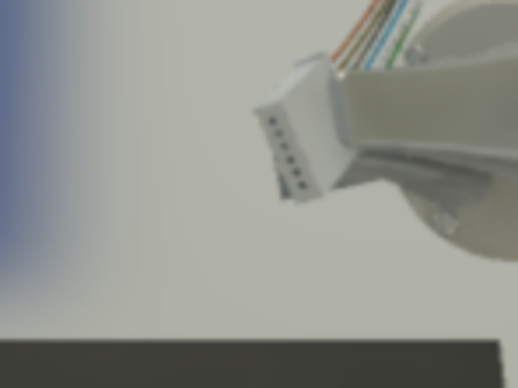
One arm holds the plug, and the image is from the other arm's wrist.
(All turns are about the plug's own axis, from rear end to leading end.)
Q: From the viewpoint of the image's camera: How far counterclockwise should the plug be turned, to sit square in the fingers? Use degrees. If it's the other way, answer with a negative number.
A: -6
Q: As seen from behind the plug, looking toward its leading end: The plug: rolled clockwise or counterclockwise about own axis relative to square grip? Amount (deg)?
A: Clockwise, 6 degrees
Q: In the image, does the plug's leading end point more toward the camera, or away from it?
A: Toward
